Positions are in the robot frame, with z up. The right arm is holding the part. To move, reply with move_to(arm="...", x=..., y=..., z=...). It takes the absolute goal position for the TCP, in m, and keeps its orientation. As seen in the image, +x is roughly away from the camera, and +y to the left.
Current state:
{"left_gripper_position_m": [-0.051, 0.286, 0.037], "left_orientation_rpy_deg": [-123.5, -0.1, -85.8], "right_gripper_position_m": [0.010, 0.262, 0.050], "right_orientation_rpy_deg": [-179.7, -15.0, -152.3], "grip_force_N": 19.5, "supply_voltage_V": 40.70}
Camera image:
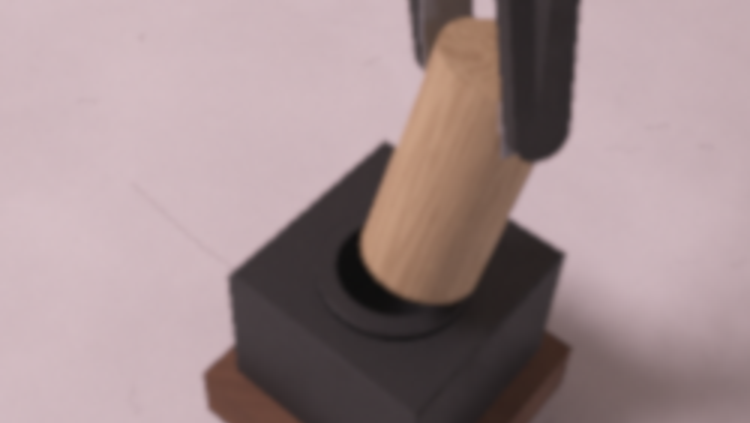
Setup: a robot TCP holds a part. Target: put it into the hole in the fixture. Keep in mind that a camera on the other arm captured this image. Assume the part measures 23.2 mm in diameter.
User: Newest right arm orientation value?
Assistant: [-179.7, -15.0, -152.3]
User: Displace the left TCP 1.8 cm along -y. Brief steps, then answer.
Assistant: Now at [-0.051, 0.286, 0.037]
Move by [0.000, -0.018, 0.000]
x: -0.051 + 0.000 = -0.051
y: 0.286 - 0.018 = 0.268
z: 0.037 + 0.000 = 0.037
So: move_to(arm="left", x=-0.051, y=0.268, z=0.037)
